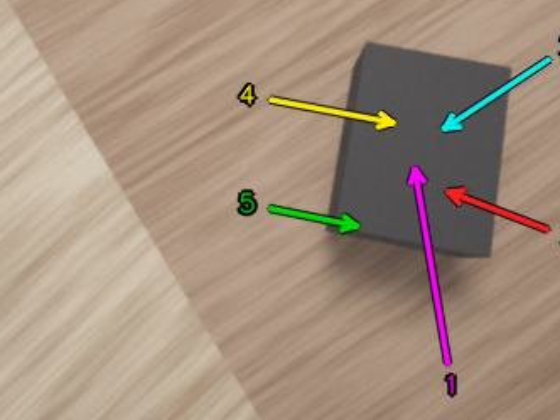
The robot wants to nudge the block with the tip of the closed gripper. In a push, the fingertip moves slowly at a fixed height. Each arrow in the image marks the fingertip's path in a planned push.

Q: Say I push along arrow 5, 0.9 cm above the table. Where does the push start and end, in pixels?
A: From [270, 208] to [356, 225]

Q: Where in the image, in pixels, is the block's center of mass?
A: [414, 152]

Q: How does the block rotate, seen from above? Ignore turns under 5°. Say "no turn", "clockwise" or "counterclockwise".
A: counterclockwise
